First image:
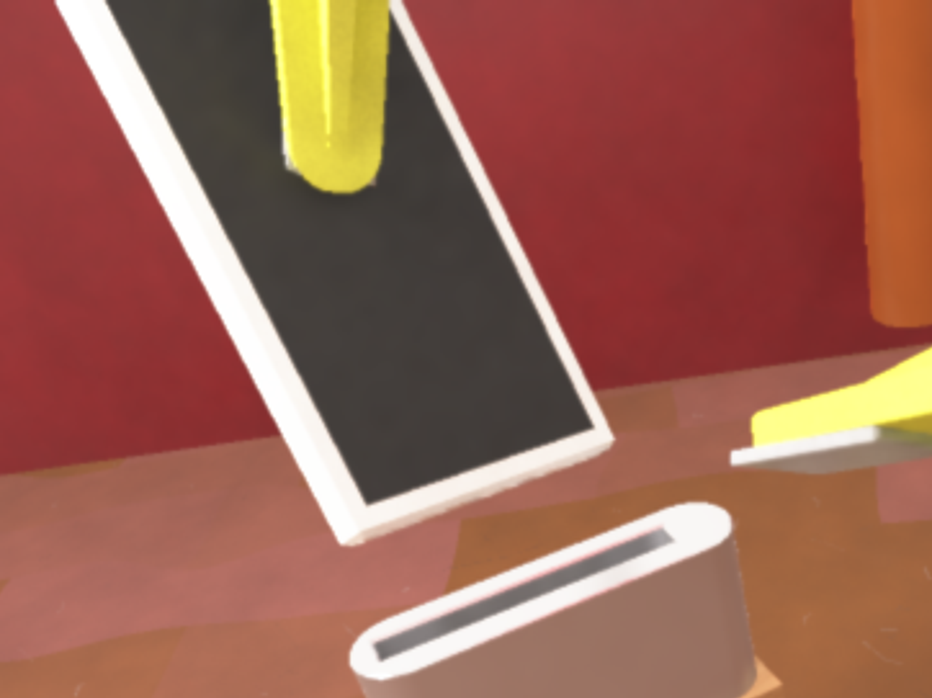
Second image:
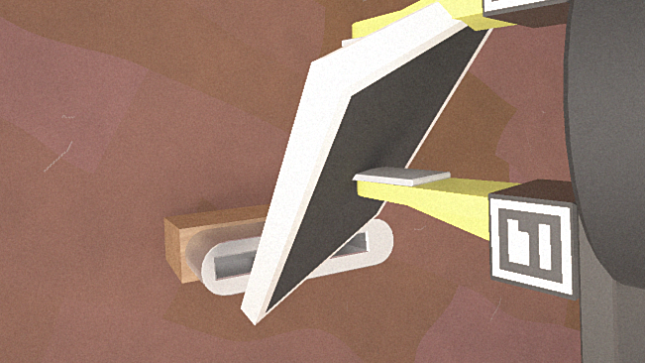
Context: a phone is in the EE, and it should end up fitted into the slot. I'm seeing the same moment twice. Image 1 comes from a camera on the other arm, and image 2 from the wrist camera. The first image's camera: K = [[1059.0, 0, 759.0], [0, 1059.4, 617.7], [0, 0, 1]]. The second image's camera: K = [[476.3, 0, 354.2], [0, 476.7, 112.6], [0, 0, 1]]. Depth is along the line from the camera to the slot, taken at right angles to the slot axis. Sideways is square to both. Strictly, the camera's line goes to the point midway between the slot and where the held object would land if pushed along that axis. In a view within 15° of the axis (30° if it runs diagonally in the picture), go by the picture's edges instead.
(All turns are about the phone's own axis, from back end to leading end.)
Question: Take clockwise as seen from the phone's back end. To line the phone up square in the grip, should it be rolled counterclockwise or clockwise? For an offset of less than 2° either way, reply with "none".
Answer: Clockwise
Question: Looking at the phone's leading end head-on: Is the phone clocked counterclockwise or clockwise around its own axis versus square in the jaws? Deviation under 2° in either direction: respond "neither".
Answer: Clockwise
